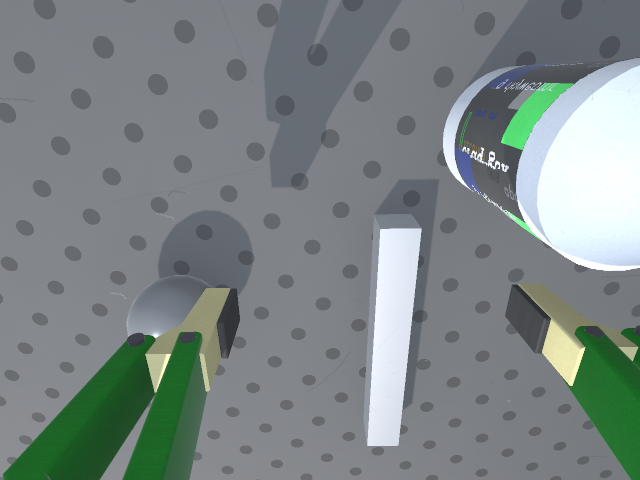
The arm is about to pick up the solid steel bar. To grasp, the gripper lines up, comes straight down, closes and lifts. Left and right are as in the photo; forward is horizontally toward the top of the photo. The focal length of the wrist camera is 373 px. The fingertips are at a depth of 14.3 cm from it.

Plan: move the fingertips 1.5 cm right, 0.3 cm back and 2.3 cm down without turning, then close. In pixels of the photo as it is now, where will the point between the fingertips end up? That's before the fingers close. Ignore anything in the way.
(400, 280)

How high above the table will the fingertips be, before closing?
2.3 cm

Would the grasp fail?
Yes.

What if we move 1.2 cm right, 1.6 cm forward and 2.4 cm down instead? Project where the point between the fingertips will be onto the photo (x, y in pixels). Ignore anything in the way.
(395, 238)
